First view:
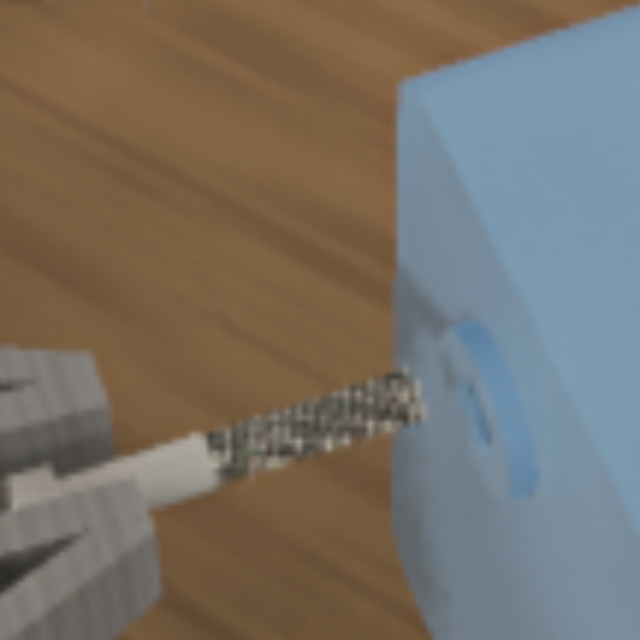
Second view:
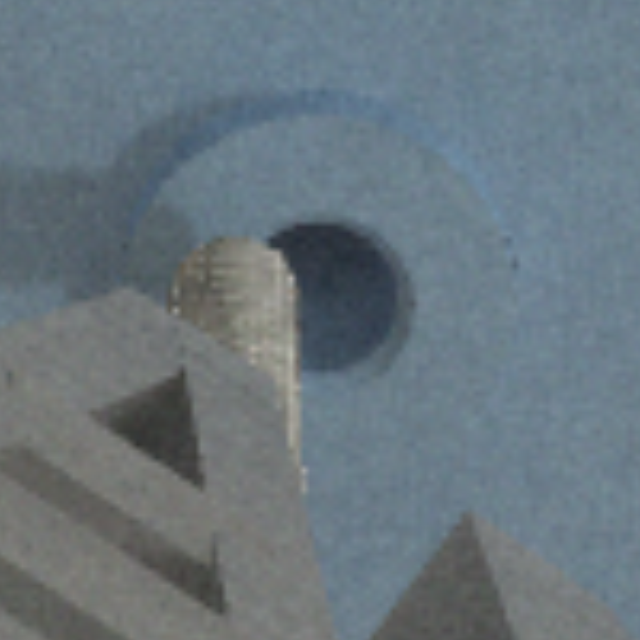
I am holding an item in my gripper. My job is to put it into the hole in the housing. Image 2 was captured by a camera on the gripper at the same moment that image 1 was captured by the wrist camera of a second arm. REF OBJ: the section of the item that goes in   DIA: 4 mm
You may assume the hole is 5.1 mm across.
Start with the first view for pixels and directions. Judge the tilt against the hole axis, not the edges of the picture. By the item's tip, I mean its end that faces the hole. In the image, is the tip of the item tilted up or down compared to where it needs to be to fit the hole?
down

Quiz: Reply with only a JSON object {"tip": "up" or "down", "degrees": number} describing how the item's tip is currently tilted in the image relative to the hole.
{"tip": "down", "degrees": 2}

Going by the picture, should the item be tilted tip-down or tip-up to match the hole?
tip-up

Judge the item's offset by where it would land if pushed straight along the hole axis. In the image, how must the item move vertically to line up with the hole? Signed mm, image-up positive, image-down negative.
-2.8 mm

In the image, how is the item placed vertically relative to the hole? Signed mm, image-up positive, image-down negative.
+2.8 mm

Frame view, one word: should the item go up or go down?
down

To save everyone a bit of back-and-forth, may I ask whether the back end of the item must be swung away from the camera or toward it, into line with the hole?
Away

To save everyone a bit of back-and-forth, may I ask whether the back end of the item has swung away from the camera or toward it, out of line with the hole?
Toward

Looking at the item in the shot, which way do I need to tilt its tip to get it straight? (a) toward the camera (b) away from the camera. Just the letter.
a

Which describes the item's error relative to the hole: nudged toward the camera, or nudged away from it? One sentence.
It's nudged away from the camera.

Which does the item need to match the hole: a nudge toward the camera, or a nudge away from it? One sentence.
It needs a nudge toward the camera.

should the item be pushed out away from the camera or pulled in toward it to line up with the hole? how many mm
pulled in toward the camera, 1.6 mm
